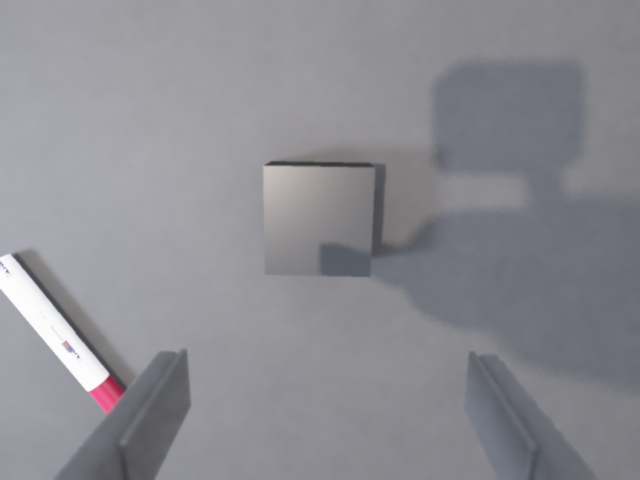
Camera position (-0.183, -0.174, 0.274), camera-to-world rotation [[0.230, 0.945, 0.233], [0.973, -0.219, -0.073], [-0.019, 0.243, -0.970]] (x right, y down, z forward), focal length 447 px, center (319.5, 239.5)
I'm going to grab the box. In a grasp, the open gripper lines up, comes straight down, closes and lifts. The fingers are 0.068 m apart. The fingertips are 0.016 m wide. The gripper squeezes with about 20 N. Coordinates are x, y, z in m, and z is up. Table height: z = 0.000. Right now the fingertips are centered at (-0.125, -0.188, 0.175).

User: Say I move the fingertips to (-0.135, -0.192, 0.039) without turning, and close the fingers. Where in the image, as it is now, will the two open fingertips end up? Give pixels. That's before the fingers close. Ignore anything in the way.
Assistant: (253, 224) and (380, 224)

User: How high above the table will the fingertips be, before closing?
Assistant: 0.039 m

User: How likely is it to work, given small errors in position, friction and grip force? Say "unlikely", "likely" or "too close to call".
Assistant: unlikely

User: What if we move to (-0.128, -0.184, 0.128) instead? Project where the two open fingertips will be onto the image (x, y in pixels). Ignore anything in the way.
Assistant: (238, 295) and (435, 296)

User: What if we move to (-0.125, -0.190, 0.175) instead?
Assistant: (184, 378) and (460, 381)

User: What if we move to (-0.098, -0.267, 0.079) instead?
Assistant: (110, 349) and (251, 351)

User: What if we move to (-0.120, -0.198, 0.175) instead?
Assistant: (159, 399) and (431, 403)
